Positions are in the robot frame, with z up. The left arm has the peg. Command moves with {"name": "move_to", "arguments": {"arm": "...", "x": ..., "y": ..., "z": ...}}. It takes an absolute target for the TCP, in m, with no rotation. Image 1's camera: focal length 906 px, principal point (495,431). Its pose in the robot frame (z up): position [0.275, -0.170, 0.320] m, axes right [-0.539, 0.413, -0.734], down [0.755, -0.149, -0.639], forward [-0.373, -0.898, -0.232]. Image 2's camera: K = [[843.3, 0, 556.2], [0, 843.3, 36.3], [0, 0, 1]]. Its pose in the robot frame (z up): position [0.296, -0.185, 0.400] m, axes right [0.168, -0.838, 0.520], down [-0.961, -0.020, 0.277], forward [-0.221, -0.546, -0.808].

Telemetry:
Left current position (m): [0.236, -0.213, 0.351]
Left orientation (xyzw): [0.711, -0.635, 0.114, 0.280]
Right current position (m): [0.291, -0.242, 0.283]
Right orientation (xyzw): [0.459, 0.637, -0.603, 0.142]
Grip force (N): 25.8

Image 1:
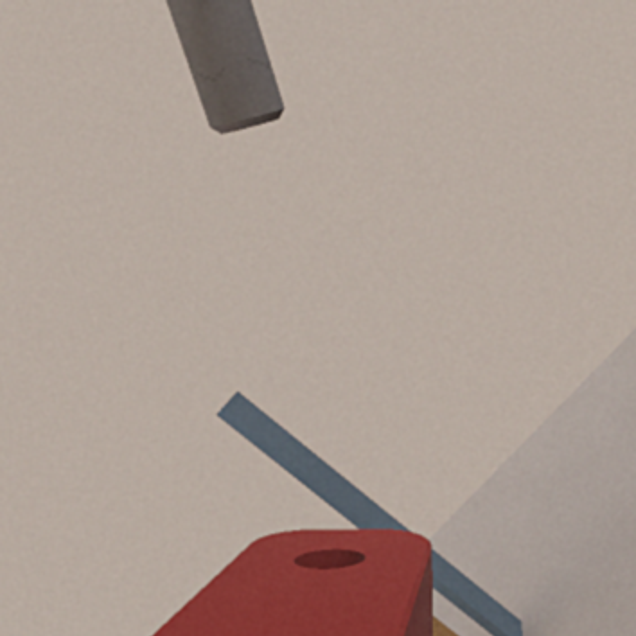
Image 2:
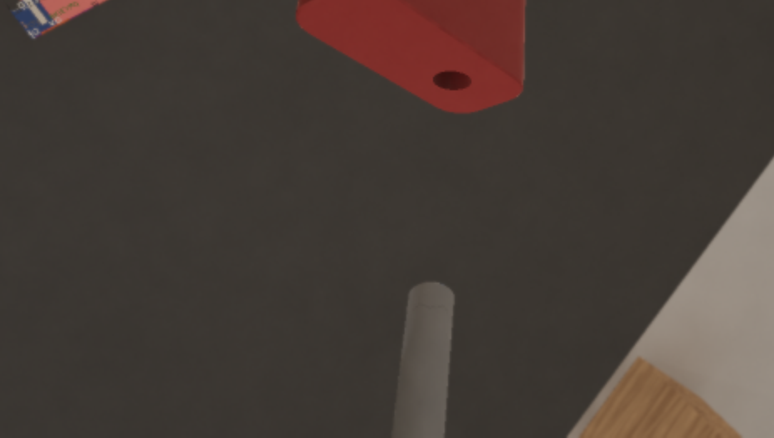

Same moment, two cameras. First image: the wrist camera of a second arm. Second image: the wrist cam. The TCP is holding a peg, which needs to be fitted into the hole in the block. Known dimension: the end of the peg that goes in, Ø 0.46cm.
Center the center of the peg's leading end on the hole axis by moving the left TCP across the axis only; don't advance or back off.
{"name": "move_to", "arguments": {"arm": "left", "x": 0.232, "y": -0.215, "z": 0.348}}
